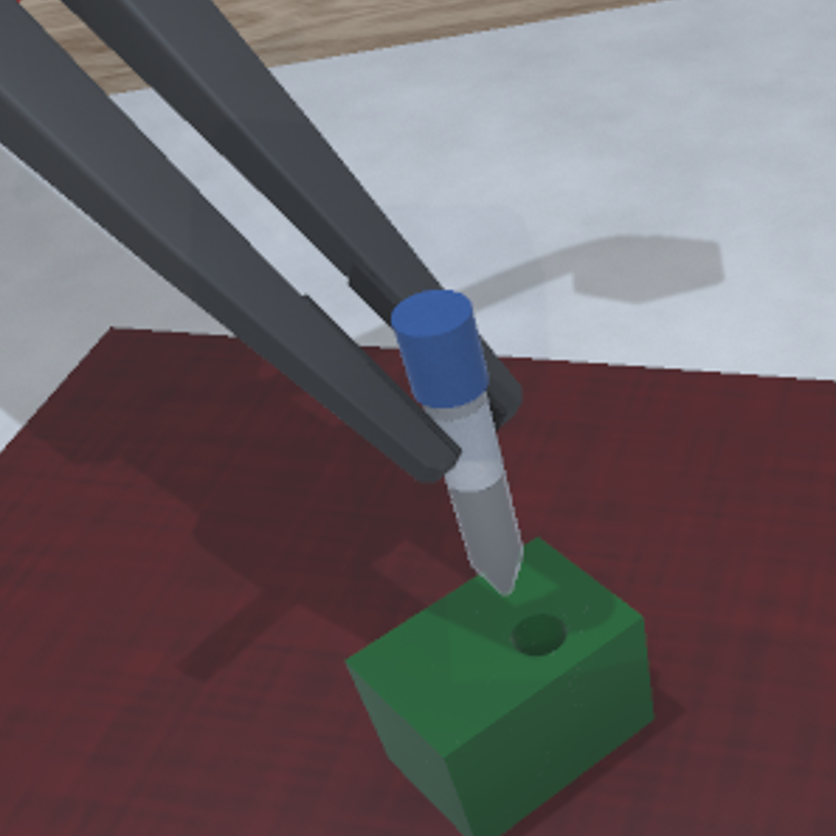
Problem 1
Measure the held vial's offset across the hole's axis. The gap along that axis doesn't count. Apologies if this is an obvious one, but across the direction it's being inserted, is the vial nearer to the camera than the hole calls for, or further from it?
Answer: further
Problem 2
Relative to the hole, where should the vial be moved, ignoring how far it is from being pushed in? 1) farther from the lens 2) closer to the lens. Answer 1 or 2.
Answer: 2
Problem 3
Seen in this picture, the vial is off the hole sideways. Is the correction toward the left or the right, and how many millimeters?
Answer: Toward the right, 5 mm
